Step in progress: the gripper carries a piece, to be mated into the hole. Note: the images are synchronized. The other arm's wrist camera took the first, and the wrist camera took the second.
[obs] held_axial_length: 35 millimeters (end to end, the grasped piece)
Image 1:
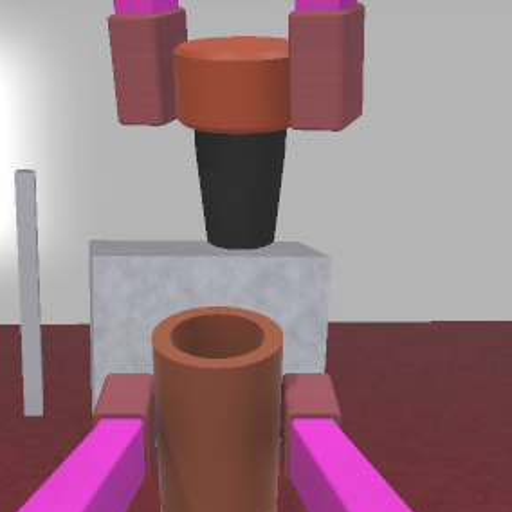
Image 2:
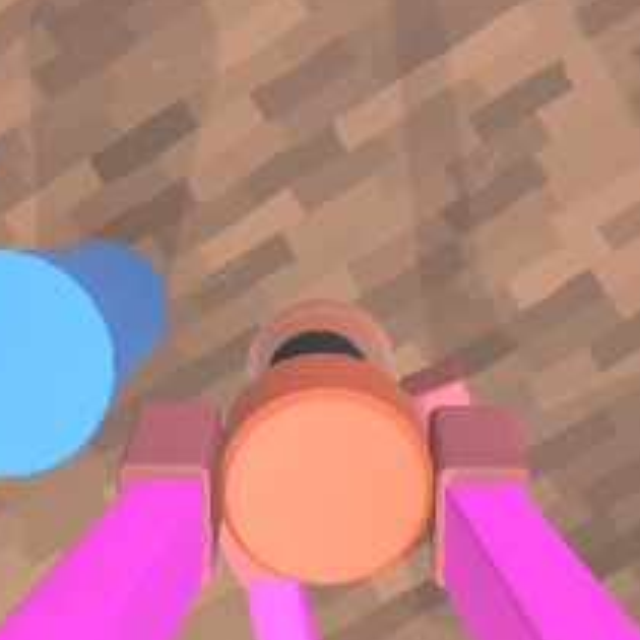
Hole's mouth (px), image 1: (217,335)
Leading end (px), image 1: (240,238)
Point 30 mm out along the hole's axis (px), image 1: (216,169)
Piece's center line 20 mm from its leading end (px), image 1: (240,131)
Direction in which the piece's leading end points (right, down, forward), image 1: [0.01, 0.87, 0.50]
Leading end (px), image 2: (318,378)
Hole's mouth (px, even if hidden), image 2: (337,481)
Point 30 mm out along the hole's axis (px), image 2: (354,593)
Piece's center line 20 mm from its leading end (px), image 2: (322,440)
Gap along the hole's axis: 10 mm
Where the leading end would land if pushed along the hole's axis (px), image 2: (313,347)
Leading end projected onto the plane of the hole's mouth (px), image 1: (240,288)
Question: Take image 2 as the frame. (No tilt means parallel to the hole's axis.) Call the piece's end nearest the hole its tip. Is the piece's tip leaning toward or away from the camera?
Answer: It's leaning away from the camera.
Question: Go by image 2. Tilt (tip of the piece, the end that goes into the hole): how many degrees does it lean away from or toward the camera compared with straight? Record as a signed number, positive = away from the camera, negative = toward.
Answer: 3°
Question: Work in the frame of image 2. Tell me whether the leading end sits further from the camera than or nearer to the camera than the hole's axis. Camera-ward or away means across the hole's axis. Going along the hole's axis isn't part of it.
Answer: Nearer
